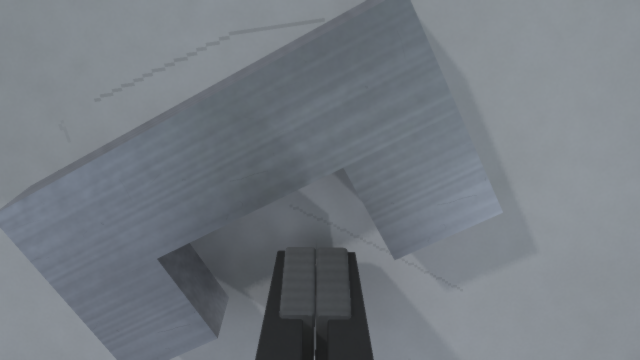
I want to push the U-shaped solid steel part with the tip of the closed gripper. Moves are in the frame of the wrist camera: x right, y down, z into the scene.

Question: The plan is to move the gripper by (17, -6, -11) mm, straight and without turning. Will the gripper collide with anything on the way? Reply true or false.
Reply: true

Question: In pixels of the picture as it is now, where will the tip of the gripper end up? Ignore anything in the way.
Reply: (401, 274)

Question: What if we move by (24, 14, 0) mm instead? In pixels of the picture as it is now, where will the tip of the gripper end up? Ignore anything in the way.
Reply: (425, 353)

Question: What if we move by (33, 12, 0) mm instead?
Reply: (465, 344)
